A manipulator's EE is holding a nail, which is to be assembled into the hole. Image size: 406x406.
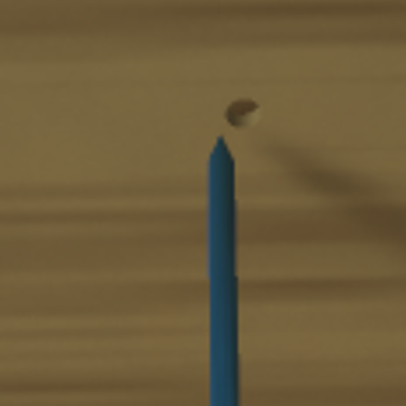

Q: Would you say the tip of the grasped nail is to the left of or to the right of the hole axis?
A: left

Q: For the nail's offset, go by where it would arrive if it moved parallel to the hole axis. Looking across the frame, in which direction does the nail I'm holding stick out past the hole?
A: To the left.

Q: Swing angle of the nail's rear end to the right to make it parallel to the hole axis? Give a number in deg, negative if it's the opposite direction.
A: +1

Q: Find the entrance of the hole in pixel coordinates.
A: (243, 113)

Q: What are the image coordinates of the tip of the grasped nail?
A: (220, 137)

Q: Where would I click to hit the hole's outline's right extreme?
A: (261, 112)

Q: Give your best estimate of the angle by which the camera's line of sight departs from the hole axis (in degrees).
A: 39

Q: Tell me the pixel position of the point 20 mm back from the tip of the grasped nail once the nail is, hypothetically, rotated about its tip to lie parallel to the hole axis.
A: (229, 303)

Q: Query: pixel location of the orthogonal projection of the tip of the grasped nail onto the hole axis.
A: (244, 130)

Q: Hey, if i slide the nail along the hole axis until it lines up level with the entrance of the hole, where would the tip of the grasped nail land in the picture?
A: (219, 119)
